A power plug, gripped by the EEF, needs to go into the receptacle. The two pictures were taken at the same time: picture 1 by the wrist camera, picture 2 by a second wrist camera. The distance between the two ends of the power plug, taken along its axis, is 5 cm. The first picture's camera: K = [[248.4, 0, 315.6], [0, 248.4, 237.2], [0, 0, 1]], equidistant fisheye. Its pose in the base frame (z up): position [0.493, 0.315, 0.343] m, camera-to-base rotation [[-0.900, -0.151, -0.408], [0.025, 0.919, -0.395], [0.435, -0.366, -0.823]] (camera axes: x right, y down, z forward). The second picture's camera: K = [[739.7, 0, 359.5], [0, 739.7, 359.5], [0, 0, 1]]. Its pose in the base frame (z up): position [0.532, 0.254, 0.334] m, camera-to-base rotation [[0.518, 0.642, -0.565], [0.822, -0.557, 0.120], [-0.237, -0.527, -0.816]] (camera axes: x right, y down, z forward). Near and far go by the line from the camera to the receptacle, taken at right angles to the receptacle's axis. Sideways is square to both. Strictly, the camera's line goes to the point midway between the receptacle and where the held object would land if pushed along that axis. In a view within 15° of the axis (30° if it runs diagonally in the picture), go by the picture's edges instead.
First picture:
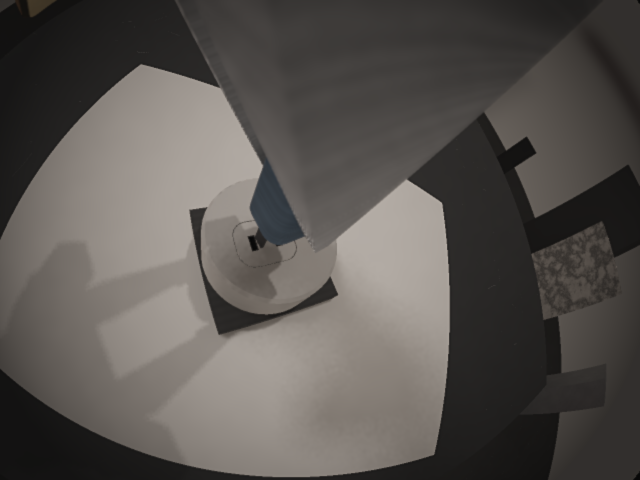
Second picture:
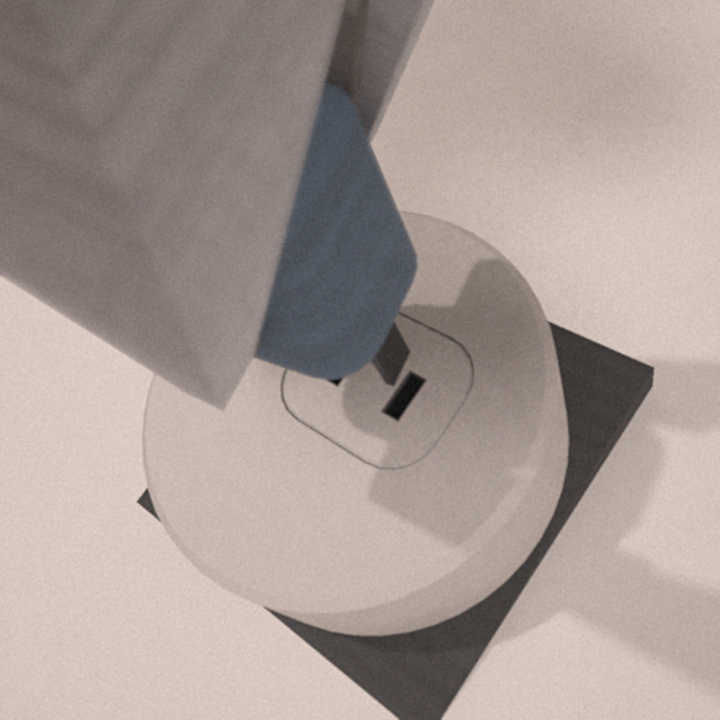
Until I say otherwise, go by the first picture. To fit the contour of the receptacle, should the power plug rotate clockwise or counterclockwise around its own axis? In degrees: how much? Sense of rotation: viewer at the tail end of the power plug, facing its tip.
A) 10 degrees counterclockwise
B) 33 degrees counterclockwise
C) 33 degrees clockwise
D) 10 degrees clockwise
D

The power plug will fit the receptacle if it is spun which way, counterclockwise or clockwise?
clockwise

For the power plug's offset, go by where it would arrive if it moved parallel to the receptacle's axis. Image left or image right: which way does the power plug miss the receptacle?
Image right

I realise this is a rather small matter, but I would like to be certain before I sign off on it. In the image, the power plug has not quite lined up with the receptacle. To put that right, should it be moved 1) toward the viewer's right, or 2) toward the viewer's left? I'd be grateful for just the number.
2

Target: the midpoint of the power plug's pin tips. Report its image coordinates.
[270, 238]

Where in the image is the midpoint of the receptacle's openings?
[265, 240]

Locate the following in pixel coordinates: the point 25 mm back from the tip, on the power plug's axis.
[285, 209]

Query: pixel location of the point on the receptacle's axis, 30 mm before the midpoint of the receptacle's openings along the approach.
[282, 206]

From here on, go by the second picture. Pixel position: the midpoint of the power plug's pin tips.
[364, 357]

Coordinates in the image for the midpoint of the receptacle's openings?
[373, 378]

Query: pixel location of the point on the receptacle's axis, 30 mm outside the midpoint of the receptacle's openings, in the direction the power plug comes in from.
[307, 281]

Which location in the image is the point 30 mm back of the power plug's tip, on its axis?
[293, 252]

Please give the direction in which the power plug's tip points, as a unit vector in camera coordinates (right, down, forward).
[0.30, 0.44, 0.84]

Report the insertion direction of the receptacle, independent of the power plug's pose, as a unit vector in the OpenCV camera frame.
[0.30, 0.44, 0.84]

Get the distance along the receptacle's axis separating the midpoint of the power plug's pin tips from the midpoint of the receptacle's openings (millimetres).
4.5 mm

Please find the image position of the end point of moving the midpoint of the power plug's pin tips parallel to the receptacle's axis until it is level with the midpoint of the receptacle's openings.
[372, 369]

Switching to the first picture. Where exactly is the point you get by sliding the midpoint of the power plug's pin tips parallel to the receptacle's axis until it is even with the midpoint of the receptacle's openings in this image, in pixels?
[268, 242]

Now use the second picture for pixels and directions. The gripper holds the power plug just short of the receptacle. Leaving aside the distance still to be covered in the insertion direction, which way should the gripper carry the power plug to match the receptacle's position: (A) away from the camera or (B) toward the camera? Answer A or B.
B

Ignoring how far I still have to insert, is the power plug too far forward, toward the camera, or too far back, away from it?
It's too far back.
